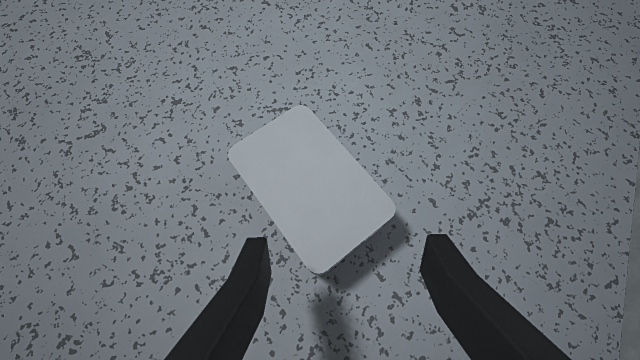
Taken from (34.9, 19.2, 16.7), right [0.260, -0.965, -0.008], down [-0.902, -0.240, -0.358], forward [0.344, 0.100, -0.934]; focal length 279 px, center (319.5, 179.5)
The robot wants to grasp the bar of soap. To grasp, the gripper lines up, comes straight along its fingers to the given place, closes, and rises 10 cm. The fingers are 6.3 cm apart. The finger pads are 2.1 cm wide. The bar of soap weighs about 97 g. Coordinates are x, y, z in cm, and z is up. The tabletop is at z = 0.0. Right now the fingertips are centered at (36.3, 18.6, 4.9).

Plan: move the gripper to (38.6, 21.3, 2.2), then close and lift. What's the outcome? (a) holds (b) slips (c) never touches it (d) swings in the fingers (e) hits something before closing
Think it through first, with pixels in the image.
Open fingertips: (243, 205) and (360, 203)
Their height above the table: 2.2 cm
Way in: a finger hits the bar of soap at (365, 238).
Answer: e

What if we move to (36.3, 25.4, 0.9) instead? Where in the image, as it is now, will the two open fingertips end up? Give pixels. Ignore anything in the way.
(168, 231) and (279, 229)
